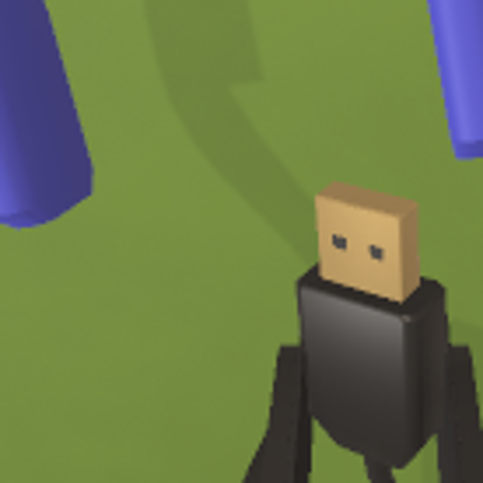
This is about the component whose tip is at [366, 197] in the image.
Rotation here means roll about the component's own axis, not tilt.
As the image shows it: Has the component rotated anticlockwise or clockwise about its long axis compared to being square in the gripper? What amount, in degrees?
clockwise, 31°
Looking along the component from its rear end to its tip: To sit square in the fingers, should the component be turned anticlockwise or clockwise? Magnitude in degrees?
clockwise, 31°
